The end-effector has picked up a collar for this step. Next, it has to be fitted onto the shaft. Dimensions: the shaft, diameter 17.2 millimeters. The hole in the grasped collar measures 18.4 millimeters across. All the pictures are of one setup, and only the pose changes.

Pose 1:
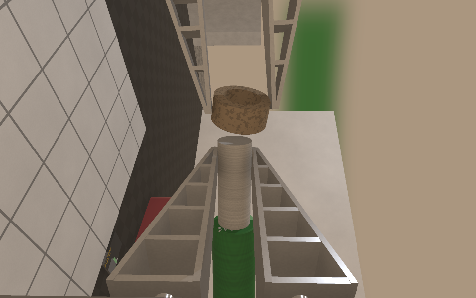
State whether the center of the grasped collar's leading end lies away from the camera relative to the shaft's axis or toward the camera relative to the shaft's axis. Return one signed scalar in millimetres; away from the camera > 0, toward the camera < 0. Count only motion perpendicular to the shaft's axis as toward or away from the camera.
+3.4
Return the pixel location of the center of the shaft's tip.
[234, 140]

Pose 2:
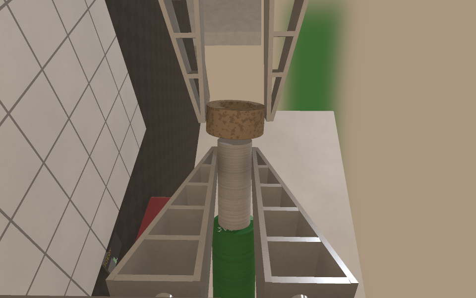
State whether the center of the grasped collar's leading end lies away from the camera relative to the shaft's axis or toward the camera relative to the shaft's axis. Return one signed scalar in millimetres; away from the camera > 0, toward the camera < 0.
-3.5
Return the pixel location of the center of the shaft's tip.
[234, 140]

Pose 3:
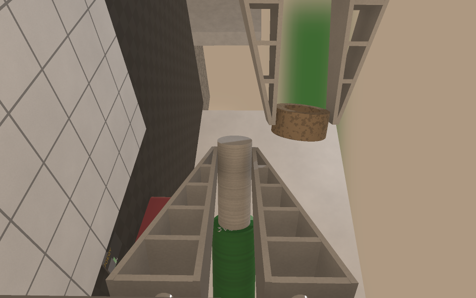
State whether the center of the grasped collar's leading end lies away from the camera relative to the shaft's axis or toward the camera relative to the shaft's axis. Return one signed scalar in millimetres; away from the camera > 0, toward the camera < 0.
+8.4
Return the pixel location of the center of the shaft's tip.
[234, 140]

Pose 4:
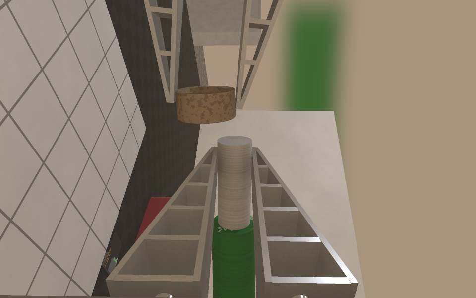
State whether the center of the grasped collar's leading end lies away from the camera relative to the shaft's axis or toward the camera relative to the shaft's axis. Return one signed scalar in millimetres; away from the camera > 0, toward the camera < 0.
-1.7
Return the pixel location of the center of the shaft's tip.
[234, 140]
